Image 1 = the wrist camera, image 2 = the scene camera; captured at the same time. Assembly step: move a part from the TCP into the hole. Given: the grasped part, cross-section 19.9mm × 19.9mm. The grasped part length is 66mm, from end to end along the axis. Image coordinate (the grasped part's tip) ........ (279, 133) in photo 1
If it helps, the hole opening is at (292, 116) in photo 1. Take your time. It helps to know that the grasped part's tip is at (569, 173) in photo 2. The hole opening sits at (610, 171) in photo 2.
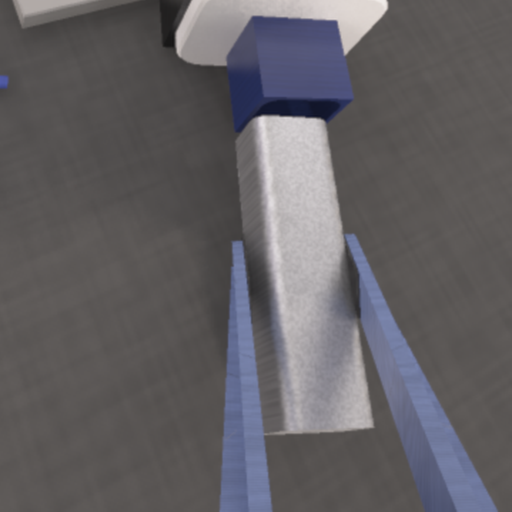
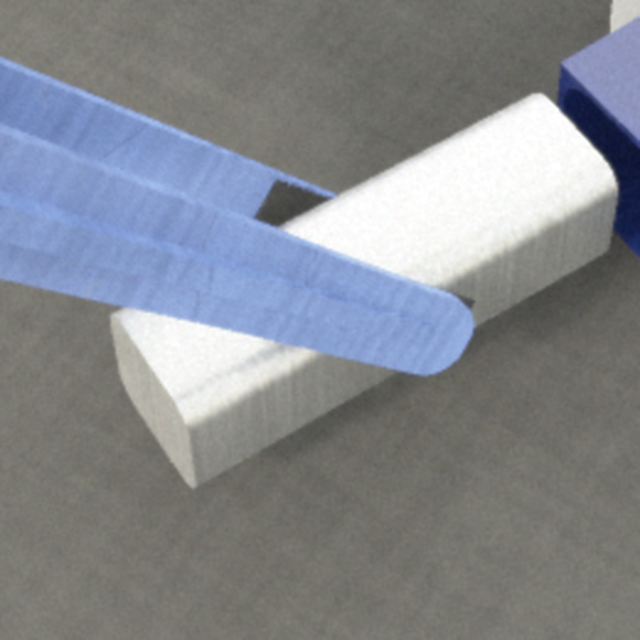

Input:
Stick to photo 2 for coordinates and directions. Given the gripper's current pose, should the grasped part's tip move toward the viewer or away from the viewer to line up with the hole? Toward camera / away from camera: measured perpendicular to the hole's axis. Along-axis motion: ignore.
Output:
Toward
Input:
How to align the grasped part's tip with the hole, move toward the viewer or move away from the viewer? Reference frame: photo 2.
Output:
Toward
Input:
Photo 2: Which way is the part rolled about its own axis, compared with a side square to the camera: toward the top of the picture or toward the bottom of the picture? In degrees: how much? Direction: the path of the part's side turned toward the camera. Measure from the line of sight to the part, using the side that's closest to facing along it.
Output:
Up, 30°
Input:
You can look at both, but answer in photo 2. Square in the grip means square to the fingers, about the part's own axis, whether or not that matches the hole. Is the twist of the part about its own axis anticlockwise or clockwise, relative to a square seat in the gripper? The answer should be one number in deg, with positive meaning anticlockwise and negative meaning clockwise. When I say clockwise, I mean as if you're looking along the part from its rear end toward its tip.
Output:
-17
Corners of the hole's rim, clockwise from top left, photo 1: (267, 99), (346, 101), (314, 131), (241, 130)
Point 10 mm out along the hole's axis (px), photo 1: (298, 153)
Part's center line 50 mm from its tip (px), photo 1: (305, 346)
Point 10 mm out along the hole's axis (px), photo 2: (554, 206)
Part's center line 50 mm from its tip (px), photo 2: (261, 342)
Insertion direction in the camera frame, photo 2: [0.79, -0.46, 0.40]
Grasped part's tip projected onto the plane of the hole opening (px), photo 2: (592, 159)
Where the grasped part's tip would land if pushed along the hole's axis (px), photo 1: (277, 117)
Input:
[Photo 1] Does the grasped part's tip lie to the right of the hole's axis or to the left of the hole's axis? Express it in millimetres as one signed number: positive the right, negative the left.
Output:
-4
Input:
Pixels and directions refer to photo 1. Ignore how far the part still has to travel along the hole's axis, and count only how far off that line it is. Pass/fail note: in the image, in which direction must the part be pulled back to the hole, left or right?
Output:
Right
